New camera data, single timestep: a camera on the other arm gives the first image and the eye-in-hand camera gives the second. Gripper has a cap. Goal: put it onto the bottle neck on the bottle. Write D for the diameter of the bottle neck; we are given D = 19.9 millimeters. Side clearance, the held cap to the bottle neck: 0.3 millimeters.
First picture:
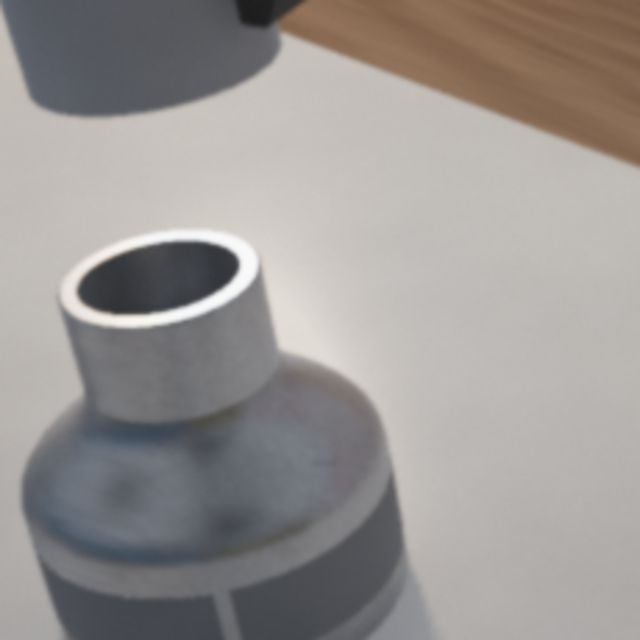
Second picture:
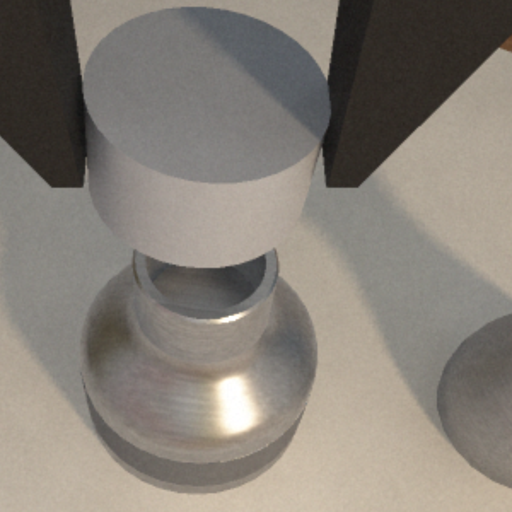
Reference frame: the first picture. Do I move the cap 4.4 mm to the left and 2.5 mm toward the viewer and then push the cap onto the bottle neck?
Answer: No. Swing the cap's top 2 deg to the right, pivoting on its leading end. Then make that move, and slide it straight on.
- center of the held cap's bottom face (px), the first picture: (157, 68)
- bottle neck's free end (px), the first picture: (159, 276)
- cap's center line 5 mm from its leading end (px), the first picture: (142, 15)
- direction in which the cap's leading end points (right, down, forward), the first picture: [0.12, 0.81, 0.57]
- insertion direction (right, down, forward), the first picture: [0.08, 0.80, 0.59]
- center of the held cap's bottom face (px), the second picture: (197, 182)
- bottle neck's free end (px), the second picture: (206, 260)
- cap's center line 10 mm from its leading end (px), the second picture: (206, 108)
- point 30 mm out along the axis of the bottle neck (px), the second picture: (220, 70)
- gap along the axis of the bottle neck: 19.4 mm
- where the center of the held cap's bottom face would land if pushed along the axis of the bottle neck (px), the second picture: (191, 288)
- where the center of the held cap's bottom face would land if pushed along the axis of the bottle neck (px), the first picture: (200, 256)
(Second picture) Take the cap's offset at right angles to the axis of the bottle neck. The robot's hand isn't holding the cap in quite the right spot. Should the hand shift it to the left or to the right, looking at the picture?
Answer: It should shift it to the right.
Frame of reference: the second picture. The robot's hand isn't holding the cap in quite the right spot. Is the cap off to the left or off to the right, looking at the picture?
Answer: It's off to the left.
